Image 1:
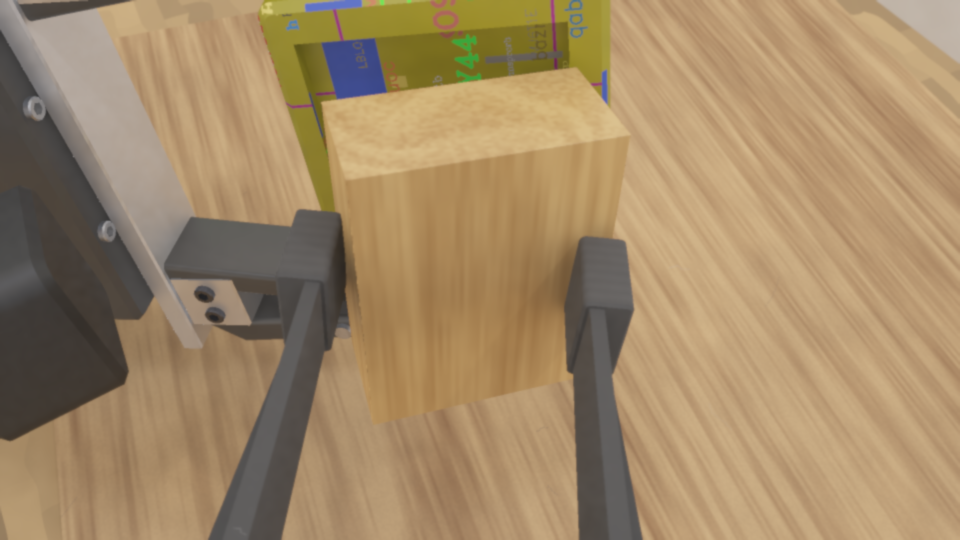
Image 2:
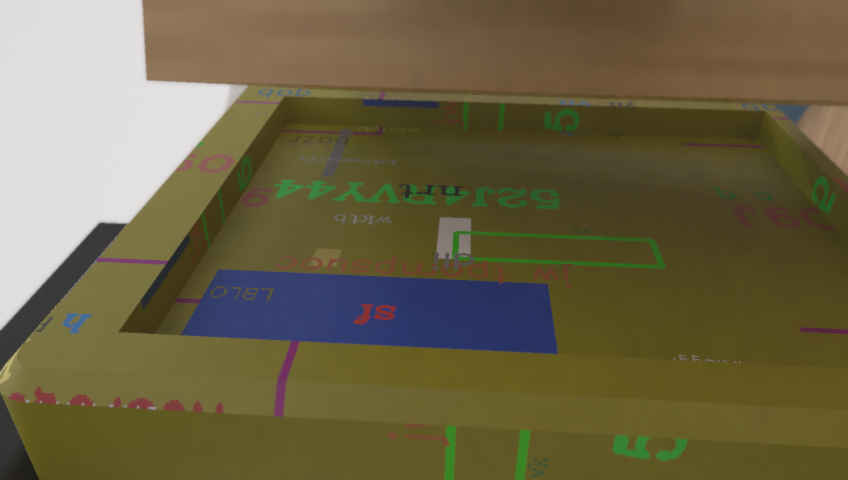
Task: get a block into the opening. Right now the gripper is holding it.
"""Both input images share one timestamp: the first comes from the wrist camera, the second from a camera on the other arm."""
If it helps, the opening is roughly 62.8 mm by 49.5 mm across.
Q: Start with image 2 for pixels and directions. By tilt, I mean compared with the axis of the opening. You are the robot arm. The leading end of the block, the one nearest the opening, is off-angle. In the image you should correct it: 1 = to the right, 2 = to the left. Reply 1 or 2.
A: 2
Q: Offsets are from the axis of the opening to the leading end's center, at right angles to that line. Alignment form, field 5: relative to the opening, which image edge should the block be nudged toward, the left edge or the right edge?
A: Left edge
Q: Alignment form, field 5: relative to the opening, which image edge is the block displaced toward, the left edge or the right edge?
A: Right edge
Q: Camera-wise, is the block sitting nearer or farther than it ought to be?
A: farther
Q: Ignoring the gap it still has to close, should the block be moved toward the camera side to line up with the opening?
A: Yes
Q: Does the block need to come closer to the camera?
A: Yes.
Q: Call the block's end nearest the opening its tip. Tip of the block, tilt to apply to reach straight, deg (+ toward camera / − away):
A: -20°
